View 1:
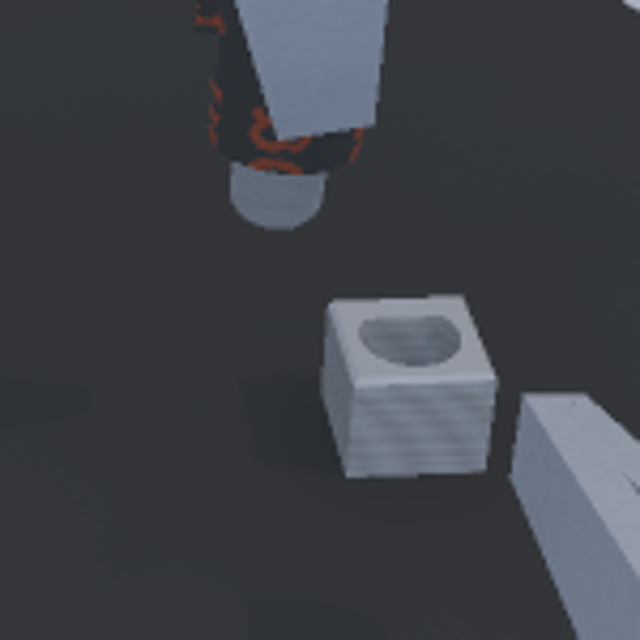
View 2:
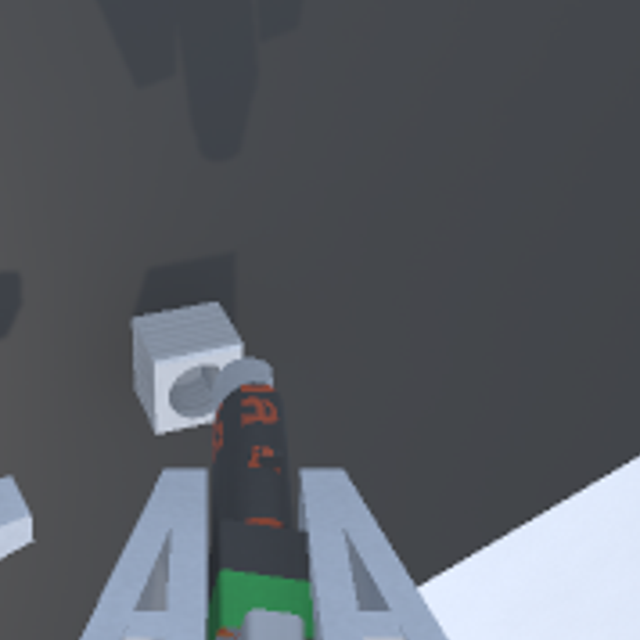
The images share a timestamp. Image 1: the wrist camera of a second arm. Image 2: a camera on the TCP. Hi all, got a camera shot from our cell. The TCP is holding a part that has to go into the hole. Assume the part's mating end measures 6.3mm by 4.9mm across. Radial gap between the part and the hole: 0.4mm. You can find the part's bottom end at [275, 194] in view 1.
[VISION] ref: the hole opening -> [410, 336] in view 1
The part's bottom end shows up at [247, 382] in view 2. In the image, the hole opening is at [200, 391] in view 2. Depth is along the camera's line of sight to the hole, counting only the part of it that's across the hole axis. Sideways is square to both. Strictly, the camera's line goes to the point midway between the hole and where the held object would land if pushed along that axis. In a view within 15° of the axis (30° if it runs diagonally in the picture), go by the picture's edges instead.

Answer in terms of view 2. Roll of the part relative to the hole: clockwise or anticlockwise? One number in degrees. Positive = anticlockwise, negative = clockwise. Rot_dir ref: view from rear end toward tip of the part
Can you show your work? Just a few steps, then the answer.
Across its tip, its midline runs from [222, 378] to [272, 386]
Matched to the hole, that would run from [221, 382] to [273, 382]
So it's rolled about 11° clockwise
Answer: -11

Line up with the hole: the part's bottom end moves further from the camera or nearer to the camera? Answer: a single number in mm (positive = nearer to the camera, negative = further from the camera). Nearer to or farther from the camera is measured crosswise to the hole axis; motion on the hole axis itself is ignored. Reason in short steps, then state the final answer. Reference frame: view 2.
View 2: tip at [247, 382], hole at [200, 391]
View 1: tip at [275, 194], hole at [410, 336]
Let g be the gap along the axis, d the offset away from view 2's camera, and s the offset to the right in view 2
s ≈ 4.6 mm
In view 2 it looks 1.4 mm out along the axis: 0.67 g + 0.74 d - 0.02 s = 1.4
In view 1 it looks -9.9 mm across the axis (right is positive): 0.78 d - 0.62 s = -9.9
Solving: g = 12.2 mm, d = -9.0 mm
Answer: -9.0

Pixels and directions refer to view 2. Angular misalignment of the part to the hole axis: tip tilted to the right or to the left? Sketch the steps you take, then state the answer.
Tip at [247, 382]
30 mm back along its center line: [255, 623]
If it were straight, that would be at [380, 608]
The difference has a component of 116.1 px to the left
At about 12.9 px/mm, that's 116.1 / 12.9 = 9.0 mm
Its rear end leans asin(9.0 / 30) = 17° that way, so its tip points to the right
Answer: Right

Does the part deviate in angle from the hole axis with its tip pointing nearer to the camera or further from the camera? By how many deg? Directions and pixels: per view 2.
8° further

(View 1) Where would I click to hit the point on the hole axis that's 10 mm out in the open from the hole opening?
[422, 219]

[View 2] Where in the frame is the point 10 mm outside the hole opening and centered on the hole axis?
[232, 450]

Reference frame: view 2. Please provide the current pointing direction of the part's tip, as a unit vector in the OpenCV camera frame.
[0.00, -0.58, 0.82]

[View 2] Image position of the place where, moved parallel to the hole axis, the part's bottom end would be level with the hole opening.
[206, 313]

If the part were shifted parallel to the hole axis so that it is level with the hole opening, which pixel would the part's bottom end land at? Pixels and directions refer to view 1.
[268, 336]

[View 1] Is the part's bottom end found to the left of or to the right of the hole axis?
Left

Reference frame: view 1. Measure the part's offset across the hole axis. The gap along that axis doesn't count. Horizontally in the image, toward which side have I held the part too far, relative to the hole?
The left.
